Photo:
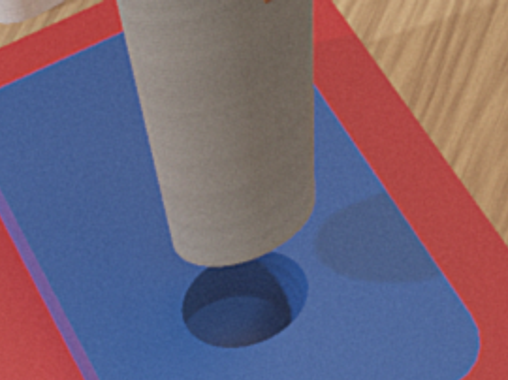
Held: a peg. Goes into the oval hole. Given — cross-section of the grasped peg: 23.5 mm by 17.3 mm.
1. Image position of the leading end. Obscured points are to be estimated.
(243, 224)

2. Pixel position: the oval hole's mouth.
(244, 298)

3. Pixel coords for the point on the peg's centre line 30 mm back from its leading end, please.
(222, 50)

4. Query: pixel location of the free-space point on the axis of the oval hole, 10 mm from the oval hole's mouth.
(253, 272)

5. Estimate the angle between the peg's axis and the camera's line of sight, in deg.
46°

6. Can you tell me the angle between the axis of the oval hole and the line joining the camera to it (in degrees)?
26°

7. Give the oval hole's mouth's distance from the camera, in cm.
14.1 cm

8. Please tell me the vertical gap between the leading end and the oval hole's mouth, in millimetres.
16.6 mm

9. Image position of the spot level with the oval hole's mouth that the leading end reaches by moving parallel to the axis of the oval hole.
(229, 272)

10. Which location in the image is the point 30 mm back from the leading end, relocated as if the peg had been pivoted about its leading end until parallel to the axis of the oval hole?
(279, 93)

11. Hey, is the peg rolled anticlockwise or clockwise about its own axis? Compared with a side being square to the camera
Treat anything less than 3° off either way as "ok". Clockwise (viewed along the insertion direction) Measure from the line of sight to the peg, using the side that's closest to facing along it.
anticlockwise

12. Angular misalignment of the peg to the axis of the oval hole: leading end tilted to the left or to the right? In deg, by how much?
right, 17°

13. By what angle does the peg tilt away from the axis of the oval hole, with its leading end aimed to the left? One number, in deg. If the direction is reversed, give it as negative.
-17

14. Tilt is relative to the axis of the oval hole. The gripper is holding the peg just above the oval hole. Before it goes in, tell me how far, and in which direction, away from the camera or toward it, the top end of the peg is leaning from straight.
11 degrees, away from the camera

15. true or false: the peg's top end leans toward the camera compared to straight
false

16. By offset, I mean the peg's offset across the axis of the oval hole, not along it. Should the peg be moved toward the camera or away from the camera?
toward the camera

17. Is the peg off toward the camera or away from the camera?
away from the camera
